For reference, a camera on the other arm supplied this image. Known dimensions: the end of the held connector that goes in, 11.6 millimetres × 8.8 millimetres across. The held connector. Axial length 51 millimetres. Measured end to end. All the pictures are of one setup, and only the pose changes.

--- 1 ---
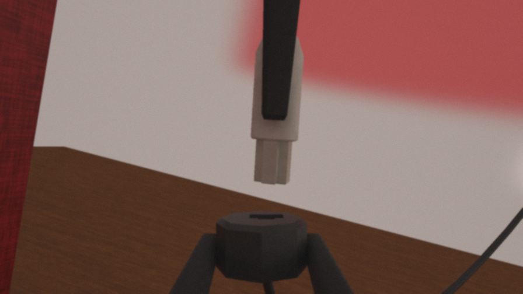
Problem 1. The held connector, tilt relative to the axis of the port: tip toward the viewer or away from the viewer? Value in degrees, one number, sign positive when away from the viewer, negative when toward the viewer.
5
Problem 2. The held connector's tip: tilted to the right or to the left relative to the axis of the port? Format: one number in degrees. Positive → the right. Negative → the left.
-4
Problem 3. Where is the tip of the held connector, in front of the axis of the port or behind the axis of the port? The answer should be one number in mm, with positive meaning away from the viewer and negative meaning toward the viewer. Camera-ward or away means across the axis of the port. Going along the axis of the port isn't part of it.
-0.1
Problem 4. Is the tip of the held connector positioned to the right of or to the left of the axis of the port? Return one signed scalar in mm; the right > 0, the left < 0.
2.0
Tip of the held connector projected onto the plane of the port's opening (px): (271, 216)

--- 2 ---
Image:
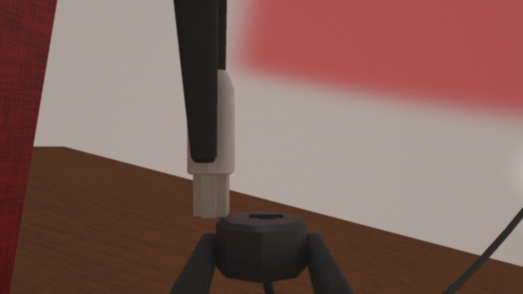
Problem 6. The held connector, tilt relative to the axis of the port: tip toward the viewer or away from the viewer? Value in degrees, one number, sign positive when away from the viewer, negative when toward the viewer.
3
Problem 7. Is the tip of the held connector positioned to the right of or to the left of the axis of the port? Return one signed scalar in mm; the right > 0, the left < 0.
-19.4
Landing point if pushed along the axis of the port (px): (211, 216)

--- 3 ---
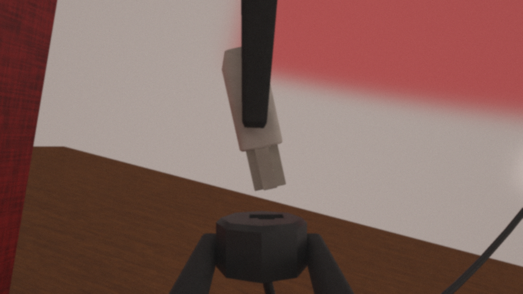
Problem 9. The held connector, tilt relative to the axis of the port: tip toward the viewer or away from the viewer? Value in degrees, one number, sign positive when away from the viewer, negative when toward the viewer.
6
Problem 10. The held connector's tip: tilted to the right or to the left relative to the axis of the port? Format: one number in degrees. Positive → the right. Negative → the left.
12
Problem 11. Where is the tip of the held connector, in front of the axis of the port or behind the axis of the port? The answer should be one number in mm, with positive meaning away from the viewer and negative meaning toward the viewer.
4.3
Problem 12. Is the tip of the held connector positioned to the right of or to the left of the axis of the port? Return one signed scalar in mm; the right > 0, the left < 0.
1.5
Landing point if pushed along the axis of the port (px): (270, 214)

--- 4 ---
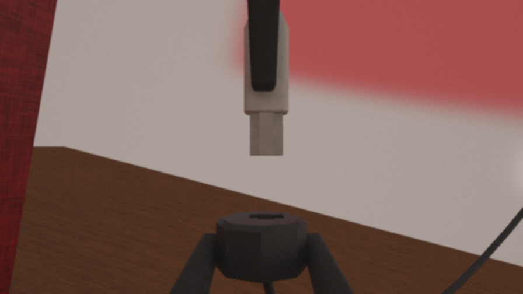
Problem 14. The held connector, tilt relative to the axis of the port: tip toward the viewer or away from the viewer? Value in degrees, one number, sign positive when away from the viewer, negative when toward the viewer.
0
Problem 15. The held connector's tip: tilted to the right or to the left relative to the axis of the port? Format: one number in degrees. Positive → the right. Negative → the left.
0
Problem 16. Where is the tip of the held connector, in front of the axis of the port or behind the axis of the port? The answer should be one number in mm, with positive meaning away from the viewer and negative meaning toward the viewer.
0.0
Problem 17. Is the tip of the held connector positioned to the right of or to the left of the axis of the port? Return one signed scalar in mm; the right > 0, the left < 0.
0.0
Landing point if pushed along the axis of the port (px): (266, 216)

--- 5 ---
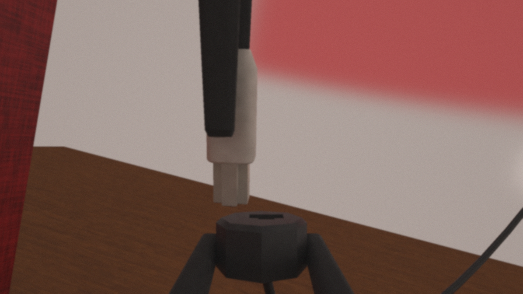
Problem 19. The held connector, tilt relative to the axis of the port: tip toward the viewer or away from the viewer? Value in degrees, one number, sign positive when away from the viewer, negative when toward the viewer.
16
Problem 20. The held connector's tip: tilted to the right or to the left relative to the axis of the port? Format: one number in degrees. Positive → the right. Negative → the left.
-1
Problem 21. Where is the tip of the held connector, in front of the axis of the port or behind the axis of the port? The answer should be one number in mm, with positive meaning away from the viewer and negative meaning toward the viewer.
-2.2
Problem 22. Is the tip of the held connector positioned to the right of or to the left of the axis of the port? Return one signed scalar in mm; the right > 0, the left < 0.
-12.1
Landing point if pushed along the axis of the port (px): (231, 217)

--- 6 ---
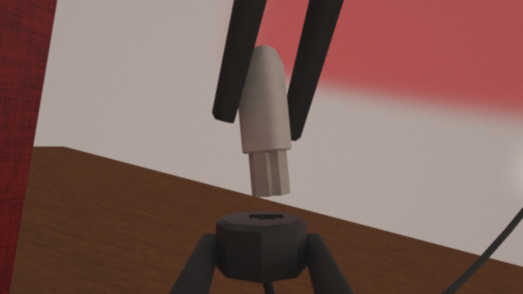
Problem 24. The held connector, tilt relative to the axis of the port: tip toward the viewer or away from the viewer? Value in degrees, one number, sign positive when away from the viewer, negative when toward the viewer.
-1
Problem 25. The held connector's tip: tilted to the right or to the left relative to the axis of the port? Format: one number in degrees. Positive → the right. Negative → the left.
5
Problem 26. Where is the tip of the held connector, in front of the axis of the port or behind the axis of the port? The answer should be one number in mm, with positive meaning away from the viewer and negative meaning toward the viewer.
-3.5
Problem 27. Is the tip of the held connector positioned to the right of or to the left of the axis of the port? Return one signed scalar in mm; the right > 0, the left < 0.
1.8
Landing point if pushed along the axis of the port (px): (271, 218)
